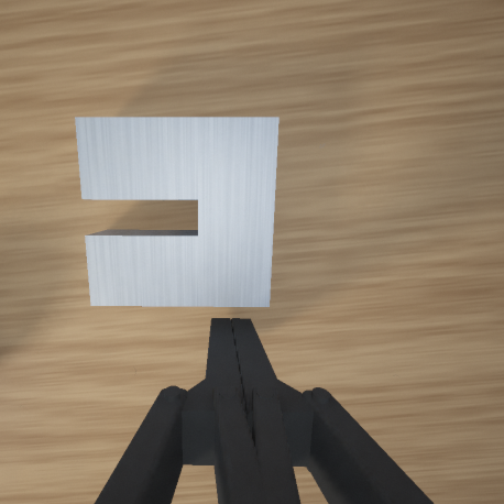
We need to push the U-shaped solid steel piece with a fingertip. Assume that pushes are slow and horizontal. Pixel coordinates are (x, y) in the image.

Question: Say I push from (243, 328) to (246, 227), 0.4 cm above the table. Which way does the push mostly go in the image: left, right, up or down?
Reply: up

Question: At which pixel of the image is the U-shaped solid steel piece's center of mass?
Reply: (185, 216)

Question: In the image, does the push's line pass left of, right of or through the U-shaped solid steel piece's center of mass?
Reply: Right of it

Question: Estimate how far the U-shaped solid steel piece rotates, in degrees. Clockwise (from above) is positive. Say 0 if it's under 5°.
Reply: -26
